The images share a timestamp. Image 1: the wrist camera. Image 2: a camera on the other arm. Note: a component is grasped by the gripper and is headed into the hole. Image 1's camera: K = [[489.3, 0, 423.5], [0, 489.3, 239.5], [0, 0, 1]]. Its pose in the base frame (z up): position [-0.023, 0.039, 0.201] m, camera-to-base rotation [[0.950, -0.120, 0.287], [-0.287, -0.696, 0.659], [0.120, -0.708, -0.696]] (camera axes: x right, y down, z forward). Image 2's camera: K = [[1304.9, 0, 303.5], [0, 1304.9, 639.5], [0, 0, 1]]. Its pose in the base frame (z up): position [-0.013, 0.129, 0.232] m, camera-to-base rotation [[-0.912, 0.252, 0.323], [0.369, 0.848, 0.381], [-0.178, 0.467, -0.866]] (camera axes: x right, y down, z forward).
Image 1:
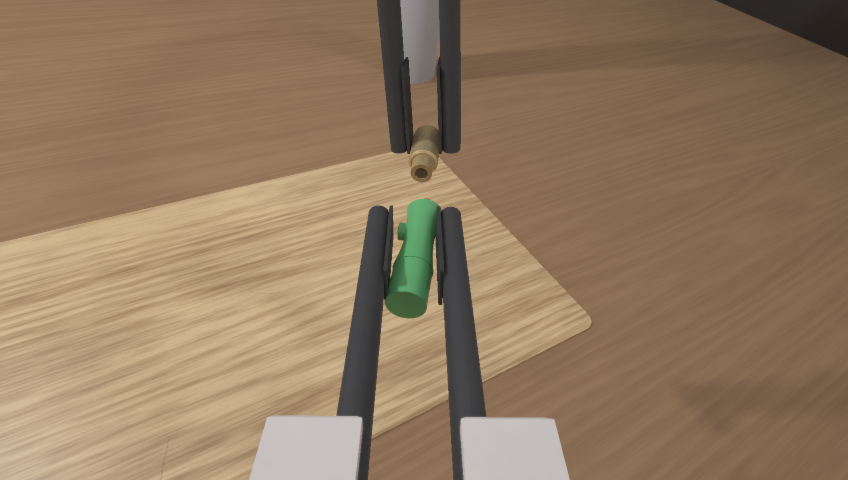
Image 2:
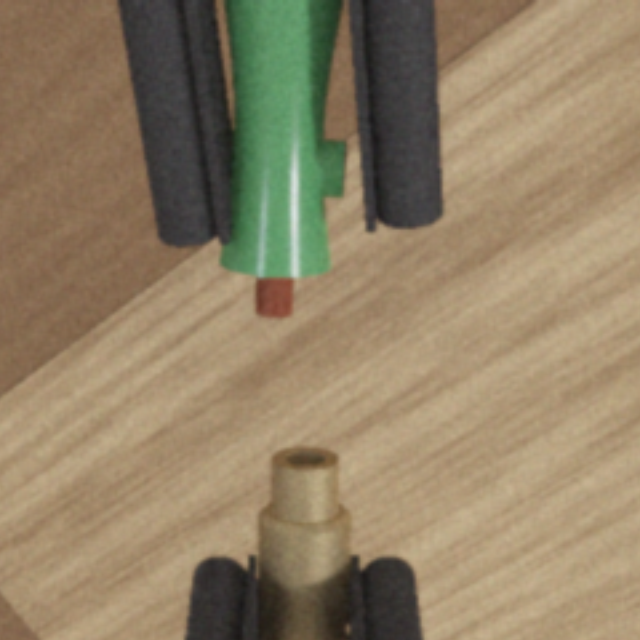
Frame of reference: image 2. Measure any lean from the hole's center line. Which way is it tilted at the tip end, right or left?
left
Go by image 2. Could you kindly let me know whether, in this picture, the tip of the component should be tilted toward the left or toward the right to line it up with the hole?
The tip should be tilted toward the right.
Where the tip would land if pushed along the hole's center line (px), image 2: (273, 457)
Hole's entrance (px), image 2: (305, 458)
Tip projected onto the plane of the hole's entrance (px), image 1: (431, 174)
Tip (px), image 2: (273, 313)
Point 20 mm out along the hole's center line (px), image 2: (307, 272)
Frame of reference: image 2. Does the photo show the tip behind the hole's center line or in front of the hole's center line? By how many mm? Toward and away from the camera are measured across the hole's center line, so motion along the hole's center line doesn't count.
Behind, 0.2 mm
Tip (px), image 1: (426, 203)
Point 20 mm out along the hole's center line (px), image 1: (414, 211)
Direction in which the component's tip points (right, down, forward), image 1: [0.13, -0.68, 0.72]
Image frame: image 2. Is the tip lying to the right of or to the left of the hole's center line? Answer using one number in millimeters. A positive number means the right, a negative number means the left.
-3.4
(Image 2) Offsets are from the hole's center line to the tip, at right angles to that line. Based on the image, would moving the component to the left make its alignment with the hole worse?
Yes
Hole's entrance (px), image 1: (421, 173)
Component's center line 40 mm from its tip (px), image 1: (407, 299)
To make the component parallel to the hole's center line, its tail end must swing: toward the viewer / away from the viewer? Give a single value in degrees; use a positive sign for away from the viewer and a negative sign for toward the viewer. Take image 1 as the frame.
0.0
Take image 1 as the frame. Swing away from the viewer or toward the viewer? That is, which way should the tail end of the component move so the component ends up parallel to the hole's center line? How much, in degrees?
0.0°
